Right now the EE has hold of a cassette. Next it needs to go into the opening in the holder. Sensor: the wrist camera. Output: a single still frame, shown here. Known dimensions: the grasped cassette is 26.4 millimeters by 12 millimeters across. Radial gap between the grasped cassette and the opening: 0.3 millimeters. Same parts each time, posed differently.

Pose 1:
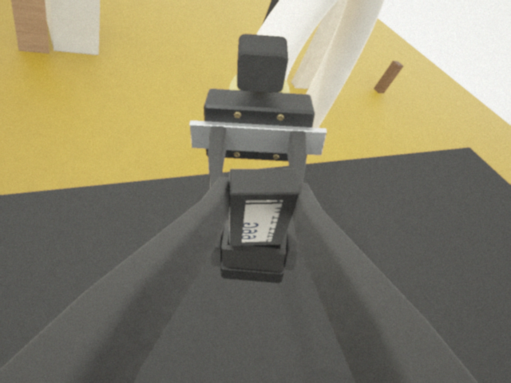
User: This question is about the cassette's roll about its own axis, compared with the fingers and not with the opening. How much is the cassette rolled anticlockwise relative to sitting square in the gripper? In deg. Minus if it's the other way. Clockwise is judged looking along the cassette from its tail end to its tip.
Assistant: 8.0

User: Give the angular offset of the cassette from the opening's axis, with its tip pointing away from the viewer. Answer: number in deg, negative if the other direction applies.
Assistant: 8.0

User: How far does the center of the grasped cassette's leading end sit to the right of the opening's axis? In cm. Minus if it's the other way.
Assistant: 0.00

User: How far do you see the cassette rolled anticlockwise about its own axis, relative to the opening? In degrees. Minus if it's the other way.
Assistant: 8.3

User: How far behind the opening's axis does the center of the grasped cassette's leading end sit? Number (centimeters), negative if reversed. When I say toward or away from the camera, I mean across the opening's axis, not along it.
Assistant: 0.00
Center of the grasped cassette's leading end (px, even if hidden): (254, 234)

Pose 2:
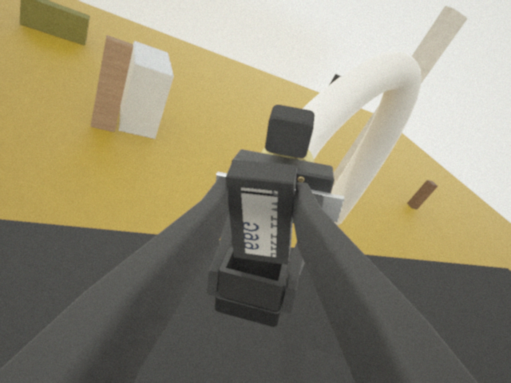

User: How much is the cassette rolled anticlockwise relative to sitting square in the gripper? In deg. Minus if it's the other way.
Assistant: -7.3

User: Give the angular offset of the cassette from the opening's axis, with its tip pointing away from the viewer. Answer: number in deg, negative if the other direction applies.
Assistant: 7.6

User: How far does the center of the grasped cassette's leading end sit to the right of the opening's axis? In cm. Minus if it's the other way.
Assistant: 0.32

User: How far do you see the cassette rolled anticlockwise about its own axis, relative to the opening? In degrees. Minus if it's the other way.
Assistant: 2.7

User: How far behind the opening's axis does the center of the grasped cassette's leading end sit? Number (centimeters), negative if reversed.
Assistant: -0.06
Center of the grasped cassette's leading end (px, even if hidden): (262, 251)
